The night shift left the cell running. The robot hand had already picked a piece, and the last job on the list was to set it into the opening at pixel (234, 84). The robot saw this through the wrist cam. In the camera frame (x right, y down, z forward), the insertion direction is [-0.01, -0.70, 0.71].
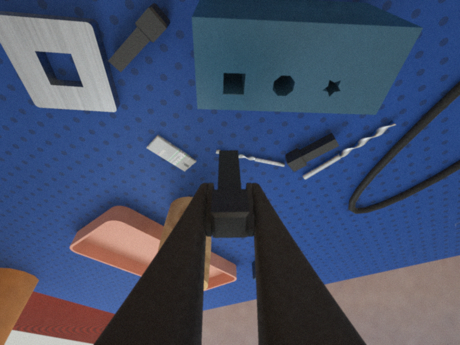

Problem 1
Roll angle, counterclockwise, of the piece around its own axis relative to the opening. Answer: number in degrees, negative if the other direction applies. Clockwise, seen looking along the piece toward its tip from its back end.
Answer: 2

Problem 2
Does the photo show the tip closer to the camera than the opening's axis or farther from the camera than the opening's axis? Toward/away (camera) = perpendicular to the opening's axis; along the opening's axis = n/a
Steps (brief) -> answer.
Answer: Tip at (228, 158), opening at (234, 84)
Gap along the axis ≈ 19.6 mm
Pushed straight in, it lands at (228, 130)
Its miss has a component of 46.2 px farther from the camera
Scale that way ≈ 2.05 px/mm
Offset = 46.2 / 2.05 = 22.5 mm
Answer: Farther

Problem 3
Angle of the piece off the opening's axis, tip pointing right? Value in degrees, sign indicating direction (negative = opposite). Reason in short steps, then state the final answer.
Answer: Tip at (228, 158)
30 mm back along its center line: (229, 210)
If it were straight, that would be at (229, 219)
The difference has a component of 1.2 px right
At about 3.17 px/mm, that's 1.2 / 3.17 = 0.4 mm
Its back end leans asin(0.4 / 30) = 1° that way, so its tip points left
Answer: -1

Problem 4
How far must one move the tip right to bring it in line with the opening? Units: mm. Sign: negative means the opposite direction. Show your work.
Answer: Tip at (228, 158), opening at (234, 84)
Gap along the axis ≈ 19.6 mm
Pushed straight in, it lands at (228, 130)
Its miss has a component of 6.7 px left
Scale that way ≈ 2.28 px/mm
Offset = 6.7 / 2.28 = 2.9 mm
Answer: 2.9

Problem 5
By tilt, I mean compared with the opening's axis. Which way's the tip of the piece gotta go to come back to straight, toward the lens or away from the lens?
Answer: Toward

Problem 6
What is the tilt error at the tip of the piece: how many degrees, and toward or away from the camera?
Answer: 9° away from the camera

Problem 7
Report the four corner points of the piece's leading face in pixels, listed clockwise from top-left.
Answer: (219, 150), (238, 150), (237, 165), (219, 166)

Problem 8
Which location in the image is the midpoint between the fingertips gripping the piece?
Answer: (230, 186)

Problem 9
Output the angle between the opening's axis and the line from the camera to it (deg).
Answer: 24°

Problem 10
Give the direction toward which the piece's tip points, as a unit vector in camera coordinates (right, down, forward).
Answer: [-0.02, -0.59, 0.81]

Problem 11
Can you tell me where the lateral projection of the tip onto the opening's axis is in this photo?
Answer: (235, 109)
